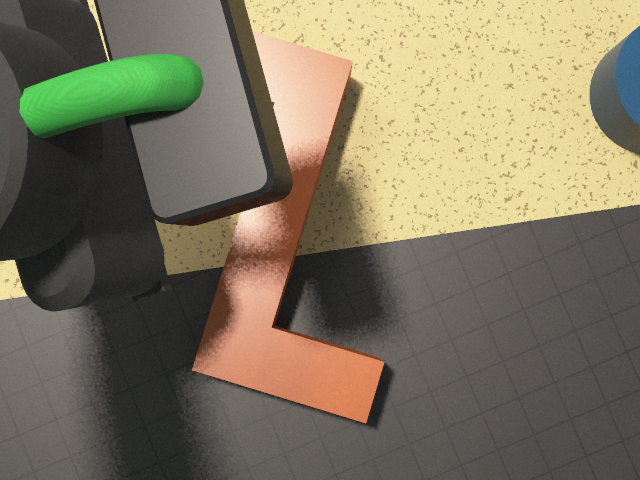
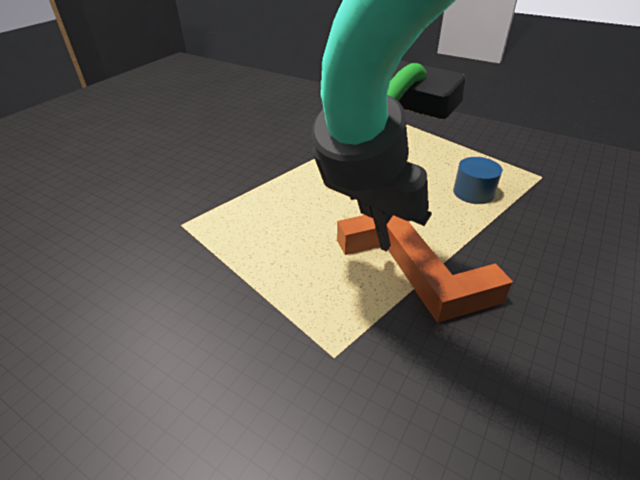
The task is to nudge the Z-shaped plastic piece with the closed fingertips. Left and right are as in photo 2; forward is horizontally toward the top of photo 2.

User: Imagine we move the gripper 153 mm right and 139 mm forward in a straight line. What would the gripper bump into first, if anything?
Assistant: The Z-shaped plastic piece
